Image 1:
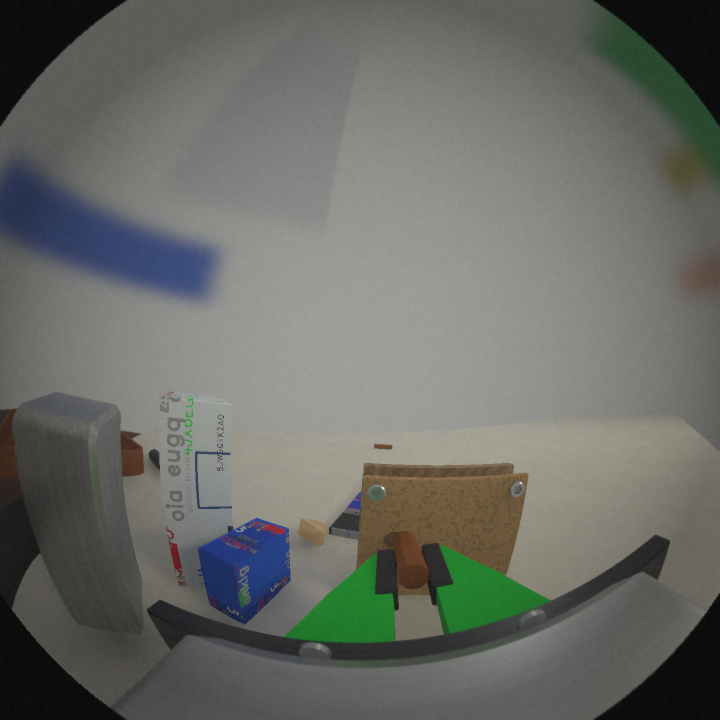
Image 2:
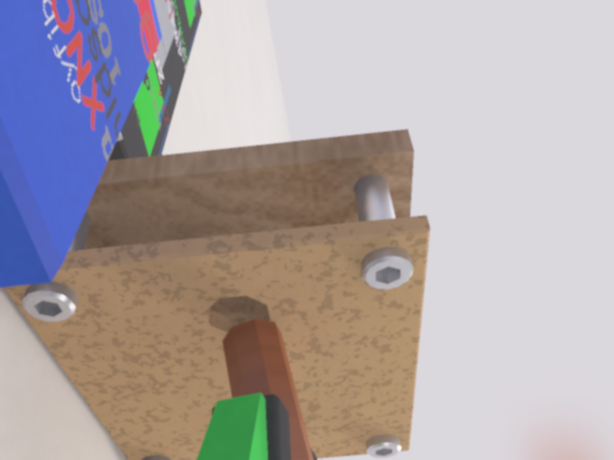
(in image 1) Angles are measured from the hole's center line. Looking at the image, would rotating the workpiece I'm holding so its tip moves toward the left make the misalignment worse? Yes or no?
Yes

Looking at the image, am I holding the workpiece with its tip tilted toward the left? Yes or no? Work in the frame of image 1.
Yes

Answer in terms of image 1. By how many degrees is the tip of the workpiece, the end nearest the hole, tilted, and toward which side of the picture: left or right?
2.3° to the left

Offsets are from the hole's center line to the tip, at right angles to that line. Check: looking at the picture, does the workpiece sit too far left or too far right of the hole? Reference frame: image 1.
Too far right

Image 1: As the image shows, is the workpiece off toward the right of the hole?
Yes

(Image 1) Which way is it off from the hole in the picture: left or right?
Right

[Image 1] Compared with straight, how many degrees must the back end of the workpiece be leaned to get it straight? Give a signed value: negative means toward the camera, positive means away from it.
+9.7°

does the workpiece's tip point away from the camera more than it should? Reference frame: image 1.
yes

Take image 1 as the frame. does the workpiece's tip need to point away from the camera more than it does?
no

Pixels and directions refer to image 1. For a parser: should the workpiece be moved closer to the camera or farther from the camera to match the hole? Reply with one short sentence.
It should be moved farther from the camera.

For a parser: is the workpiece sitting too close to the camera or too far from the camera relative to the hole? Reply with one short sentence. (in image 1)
It is too close to the camera.

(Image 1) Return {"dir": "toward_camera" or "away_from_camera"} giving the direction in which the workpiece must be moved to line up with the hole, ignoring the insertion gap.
{"dir": "away_from_camera"}
